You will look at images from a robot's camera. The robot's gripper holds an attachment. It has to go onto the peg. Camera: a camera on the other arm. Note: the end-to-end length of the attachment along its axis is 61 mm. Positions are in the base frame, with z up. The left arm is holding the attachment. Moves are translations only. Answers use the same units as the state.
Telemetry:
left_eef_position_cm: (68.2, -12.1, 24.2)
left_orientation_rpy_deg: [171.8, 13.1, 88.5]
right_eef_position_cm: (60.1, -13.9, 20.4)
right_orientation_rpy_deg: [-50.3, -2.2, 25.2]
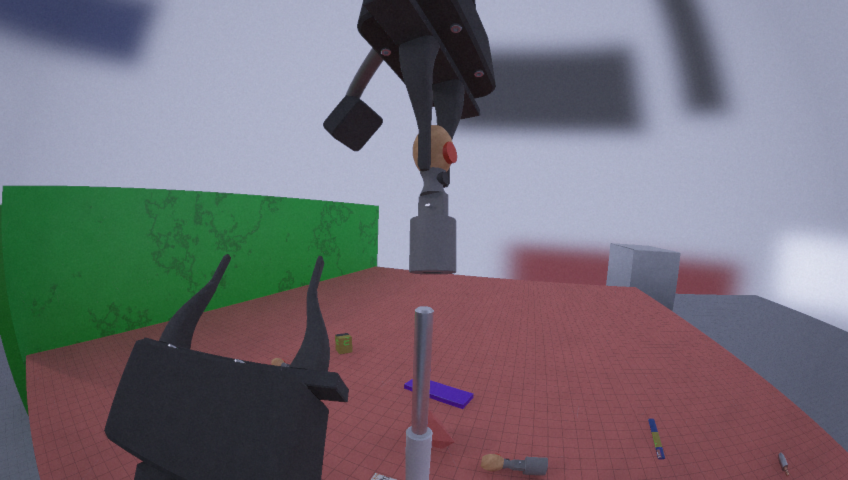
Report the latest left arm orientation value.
[171.8, 13.1, 88.5]
